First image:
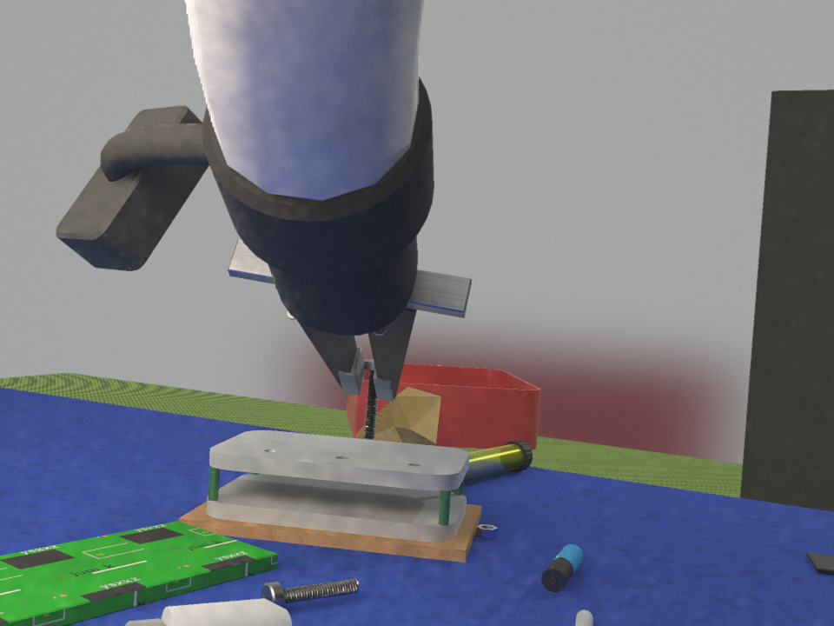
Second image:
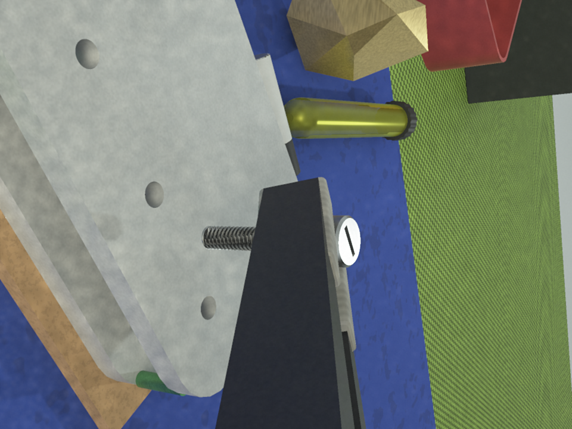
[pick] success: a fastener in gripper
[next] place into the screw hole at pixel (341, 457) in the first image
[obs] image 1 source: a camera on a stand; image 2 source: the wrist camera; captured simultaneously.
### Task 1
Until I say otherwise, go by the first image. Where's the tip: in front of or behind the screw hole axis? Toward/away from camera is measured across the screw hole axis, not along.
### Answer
In front
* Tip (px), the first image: (369, 438)
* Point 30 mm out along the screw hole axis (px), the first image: (345, 398)
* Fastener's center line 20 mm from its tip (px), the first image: (372, 399)
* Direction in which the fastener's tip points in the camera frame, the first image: [-0.08, 1.00, 0.03]
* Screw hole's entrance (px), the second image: (154, 194)
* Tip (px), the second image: (208, 237)
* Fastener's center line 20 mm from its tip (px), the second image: (274, 239)
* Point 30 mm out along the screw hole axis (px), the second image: (251, 191)
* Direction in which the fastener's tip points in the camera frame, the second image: [-0.84, 0.00, 0.54]
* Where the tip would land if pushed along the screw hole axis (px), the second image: (176, 236)
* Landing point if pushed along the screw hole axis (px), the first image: (367, 460)
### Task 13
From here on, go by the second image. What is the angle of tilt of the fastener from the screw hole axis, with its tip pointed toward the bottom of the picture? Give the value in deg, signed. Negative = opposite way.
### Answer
-1
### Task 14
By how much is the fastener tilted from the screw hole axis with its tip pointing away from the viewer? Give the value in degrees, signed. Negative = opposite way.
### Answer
0
